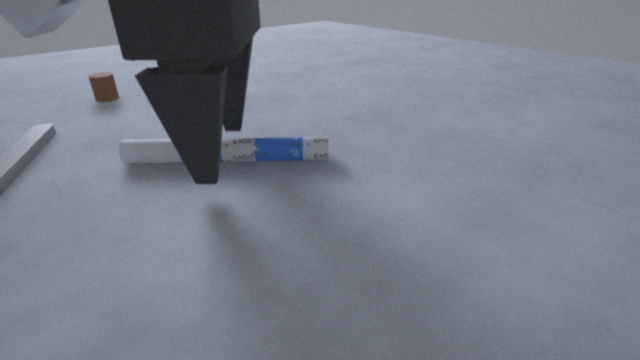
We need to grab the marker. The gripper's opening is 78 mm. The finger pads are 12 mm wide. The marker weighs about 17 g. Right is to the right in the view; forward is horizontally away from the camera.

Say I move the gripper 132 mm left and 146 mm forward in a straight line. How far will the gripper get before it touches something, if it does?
About 46 mm
